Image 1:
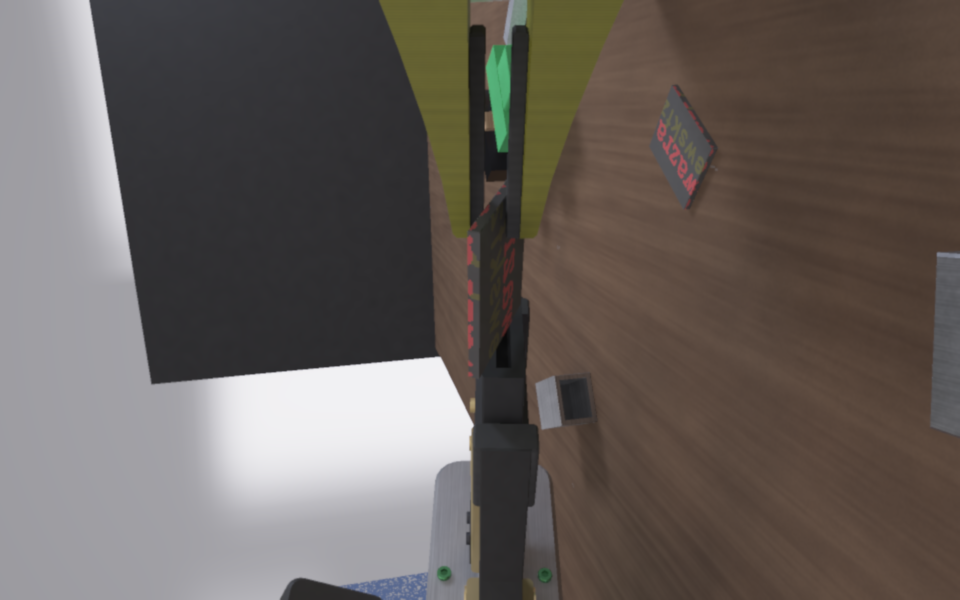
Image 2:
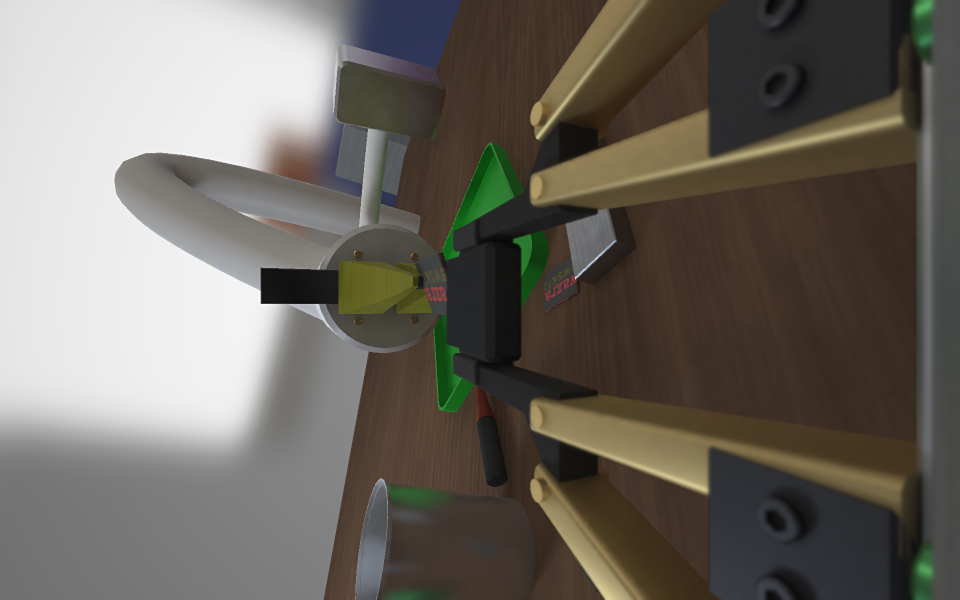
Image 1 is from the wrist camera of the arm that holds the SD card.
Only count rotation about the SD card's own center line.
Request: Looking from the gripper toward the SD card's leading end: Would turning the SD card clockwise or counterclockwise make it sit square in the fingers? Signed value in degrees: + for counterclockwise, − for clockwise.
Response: 21

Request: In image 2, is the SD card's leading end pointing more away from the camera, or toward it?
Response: toward

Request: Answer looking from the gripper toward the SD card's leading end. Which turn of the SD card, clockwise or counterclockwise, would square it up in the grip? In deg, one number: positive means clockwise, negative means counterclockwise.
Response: -21
